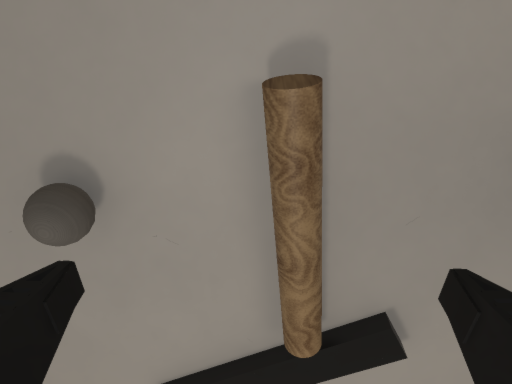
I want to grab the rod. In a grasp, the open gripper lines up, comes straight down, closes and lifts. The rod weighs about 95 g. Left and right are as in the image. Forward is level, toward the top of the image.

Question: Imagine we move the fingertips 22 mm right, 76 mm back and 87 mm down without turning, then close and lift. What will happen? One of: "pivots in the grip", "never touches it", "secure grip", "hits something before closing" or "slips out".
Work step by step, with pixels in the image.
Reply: Open fingertips: (212, 264) and (381, 268)
Their height above the table: 38 mm
Way in: clear.
Between the pads: nothing. They close 7 mm short of it.
Answer: never touches it
